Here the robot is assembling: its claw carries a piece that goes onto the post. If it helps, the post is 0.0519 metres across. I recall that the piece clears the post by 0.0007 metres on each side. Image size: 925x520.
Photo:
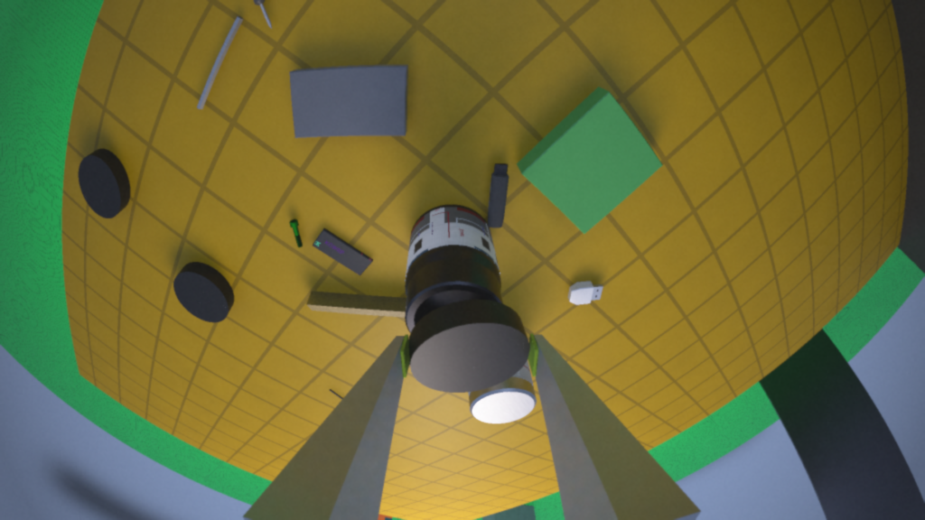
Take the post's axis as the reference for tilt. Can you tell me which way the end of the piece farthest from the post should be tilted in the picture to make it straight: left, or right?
Left

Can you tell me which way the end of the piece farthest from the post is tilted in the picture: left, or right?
Right

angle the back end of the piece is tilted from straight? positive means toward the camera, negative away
-4.1°

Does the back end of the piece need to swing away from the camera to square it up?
No

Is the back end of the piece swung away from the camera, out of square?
Yes

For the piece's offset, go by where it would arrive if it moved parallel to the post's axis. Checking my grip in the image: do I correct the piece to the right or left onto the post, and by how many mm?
Left, 5.2 mm

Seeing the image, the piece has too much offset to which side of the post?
The right
